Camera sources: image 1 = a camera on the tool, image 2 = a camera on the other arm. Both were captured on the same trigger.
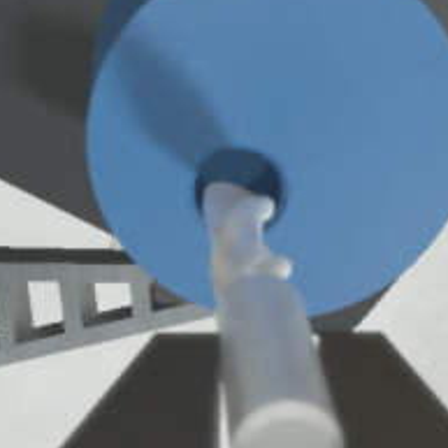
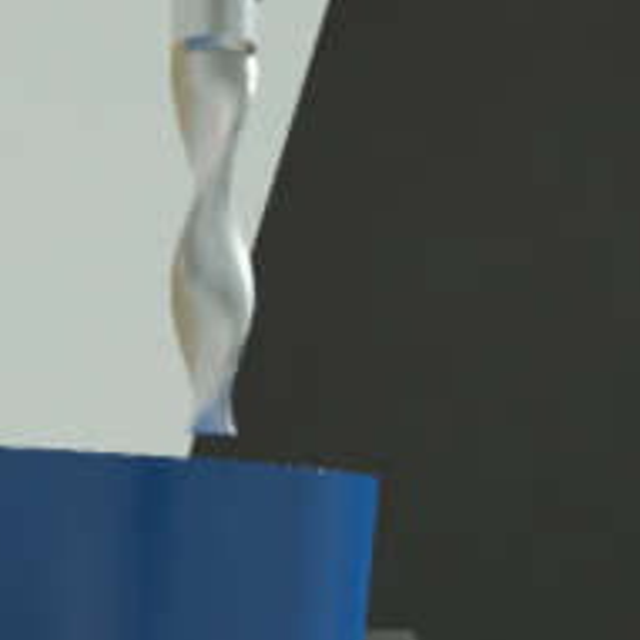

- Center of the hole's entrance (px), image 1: x=238, y=193
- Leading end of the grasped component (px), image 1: x=237, y=202
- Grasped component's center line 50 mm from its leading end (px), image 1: x=266, y=347
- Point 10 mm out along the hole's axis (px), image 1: x=244, y=219
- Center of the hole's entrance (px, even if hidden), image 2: x=209, y=466
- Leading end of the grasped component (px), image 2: x=211, y=433
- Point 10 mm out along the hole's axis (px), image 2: x=216, y=377
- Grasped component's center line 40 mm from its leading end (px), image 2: x=213, y=62
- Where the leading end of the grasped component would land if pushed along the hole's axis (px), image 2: x=208, y=466
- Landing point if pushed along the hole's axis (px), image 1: x=235, y=192
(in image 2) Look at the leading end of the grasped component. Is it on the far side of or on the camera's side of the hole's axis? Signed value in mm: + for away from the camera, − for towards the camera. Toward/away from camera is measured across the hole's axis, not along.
-0.4
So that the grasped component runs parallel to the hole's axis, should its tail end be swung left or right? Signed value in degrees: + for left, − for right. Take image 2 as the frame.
-4
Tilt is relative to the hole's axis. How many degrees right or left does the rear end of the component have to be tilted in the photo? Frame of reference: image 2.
4° right.
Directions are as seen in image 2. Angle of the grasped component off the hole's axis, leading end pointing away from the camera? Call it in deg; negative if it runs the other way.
+1
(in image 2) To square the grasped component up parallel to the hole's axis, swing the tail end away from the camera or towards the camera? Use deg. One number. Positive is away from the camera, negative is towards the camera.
+1
